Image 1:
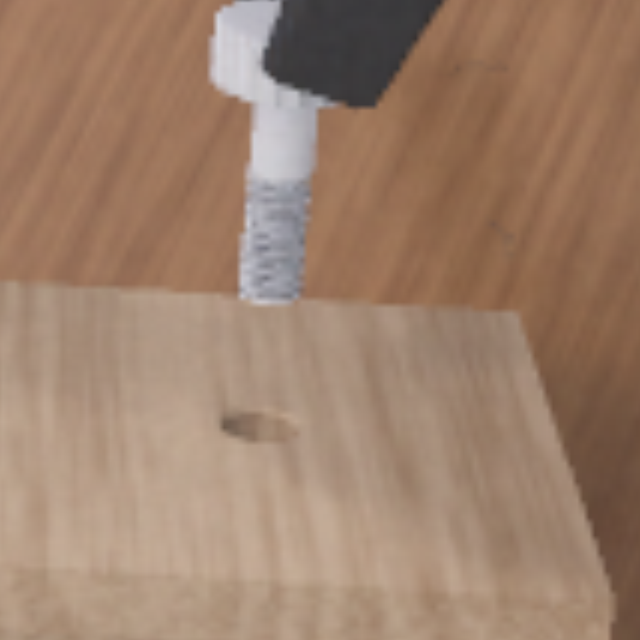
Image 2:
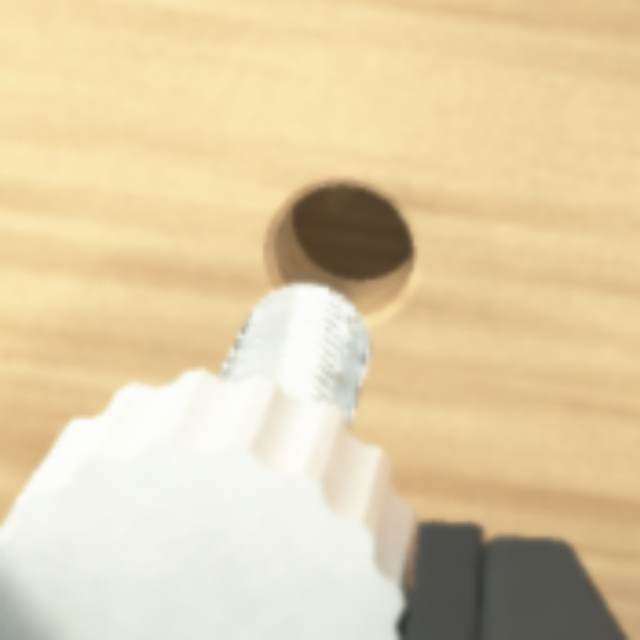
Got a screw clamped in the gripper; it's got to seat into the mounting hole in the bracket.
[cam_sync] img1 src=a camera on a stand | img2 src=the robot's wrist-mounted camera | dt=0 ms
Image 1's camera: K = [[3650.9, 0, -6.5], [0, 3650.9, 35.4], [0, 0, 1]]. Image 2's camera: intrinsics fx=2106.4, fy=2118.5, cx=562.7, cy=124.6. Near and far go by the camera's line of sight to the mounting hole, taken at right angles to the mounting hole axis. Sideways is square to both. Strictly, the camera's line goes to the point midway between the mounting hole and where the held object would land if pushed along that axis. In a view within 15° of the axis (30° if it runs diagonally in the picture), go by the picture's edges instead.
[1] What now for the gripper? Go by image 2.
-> It's lined up and straight, so slide it straight in.
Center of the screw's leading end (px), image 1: (269, 294)
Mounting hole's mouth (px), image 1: (260, 424)
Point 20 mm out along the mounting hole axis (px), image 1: (278, 227)
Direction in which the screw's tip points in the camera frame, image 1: [-0.06, 0.95, 0.32]
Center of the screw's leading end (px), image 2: (307, 344)
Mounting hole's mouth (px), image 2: (343, 255)
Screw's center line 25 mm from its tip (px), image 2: (200, 617)
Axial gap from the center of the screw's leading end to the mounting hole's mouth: 13.3 mm
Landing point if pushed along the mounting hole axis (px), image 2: (344, 249)
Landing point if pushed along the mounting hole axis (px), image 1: (256, 424)
